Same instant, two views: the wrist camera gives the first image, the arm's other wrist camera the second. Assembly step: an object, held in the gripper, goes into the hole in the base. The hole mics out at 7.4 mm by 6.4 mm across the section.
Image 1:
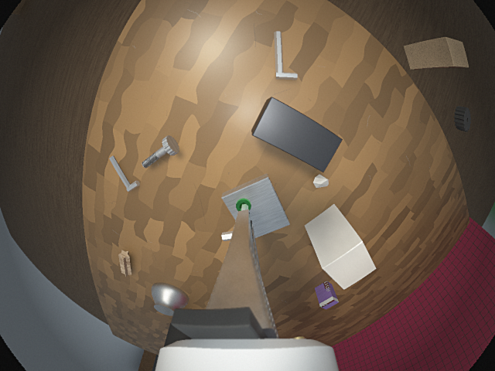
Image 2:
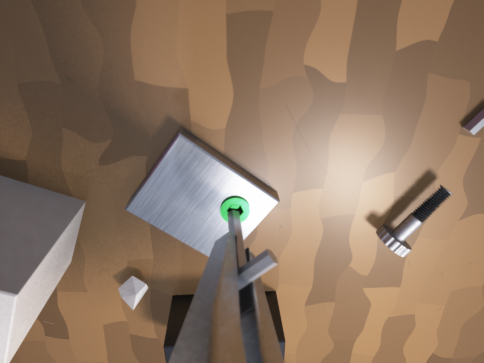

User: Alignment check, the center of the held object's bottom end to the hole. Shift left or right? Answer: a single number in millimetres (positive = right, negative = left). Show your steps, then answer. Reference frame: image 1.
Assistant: Leading end at x=244, y=206, hole at x=243, y=206
Gap along the axis ≈ 1.6 mm
Pushed straight in, it lands at x=244, y=205
Its miss has a component of 1.3 px right
Scale that way ≈ 1.04 px/mm
Offset = 1.3 / 1.04 = 1.2 mm
Answer: -1.2
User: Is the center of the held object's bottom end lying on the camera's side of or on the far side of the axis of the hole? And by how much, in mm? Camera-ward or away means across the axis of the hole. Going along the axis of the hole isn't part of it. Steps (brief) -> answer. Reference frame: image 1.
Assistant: Image 1: leading end at x=244, y=206, hole at x=243, y=206
Image 2: leading end at x=233, y=214, hole at x=235, y=211
Let g be the gap along the axis, d the offset away from image 1's camera, and s the offset to the right in image 1
s ≈ 1.2 mm
In image 1 it looks 0.2 mm out along the axis: 0.51 g + 0.86 d - 0.01 s = 0.2
In image 2 it looks 1.8 mm out along the axis: 0.52 g - 0.8 d + 0.31 s = 1.8
Solving: g = 1.6 mm, d = -0.7 mm
Answer: 0.7 mm to the camera's side
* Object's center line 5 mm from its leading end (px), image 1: x=244, y=209
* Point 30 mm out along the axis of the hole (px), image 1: x=242, y=224
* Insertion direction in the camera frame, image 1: [0.01, -0.39, 0.92]
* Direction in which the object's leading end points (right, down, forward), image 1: [0.03, -0.35, 0.94]
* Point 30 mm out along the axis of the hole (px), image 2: x=237, y=248
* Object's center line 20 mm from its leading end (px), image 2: x=236, y=240
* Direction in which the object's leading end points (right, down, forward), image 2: [-0.08, -0.46, 0.88]
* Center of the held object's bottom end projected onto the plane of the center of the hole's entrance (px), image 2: x=233, y=213
